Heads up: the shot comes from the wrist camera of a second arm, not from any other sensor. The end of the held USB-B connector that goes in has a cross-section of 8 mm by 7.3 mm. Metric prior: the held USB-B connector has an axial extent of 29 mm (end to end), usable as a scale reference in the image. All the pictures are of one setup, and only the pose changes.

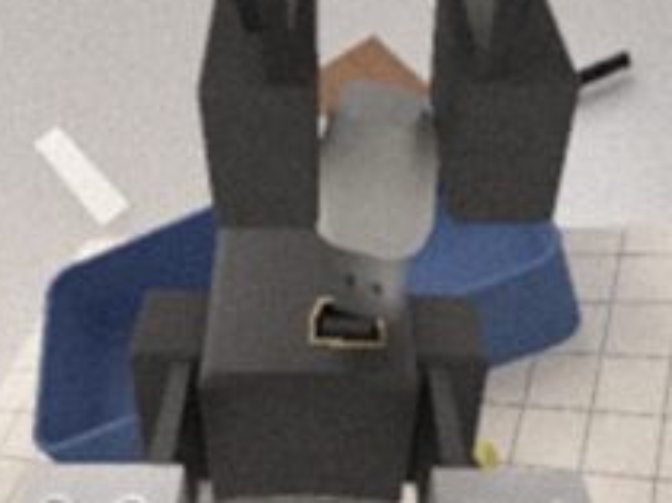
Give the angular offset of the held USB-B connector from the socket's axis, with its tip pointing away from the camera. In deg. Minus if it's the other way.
3
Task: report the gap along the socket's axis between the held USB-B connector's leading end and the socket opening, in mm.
4.3 mm

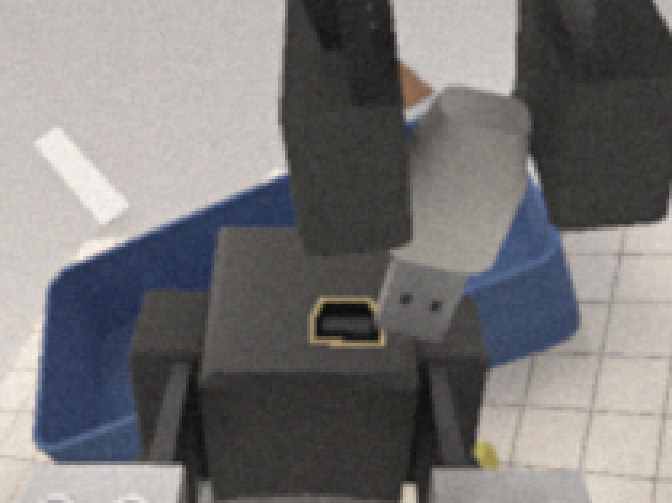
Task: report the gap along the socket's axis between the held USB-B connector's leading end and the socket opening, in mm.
7.1 mm

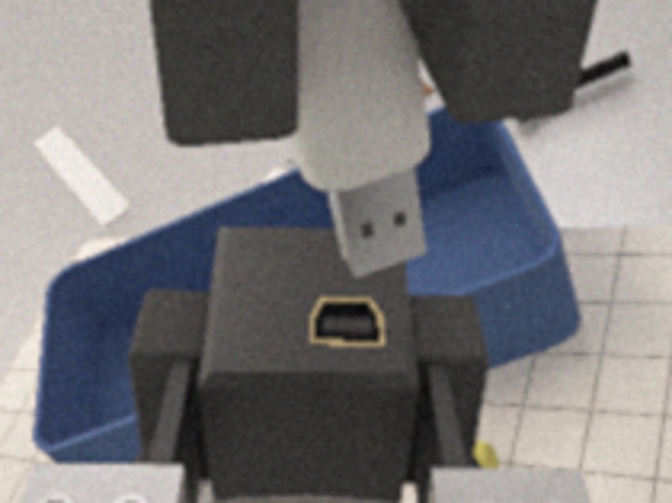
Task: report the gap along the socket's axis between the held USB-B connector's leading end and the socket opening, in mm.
20.3 mm

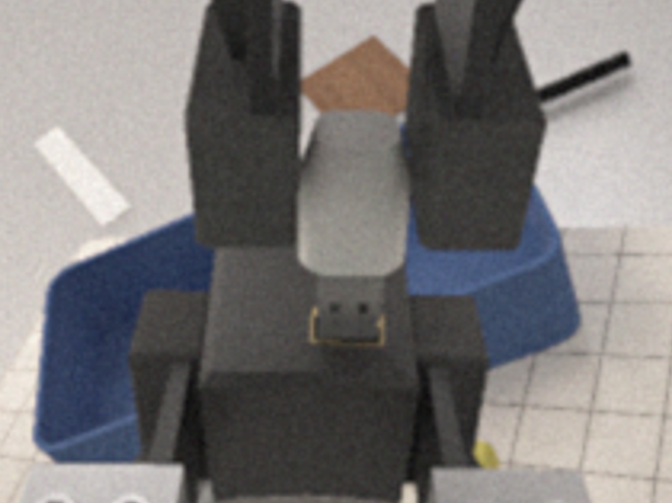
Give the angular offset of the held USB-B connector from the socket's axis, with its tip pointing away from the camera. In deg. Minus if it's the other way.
0
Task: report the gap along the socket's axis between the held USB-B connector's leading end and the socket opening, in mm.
0.2 mm
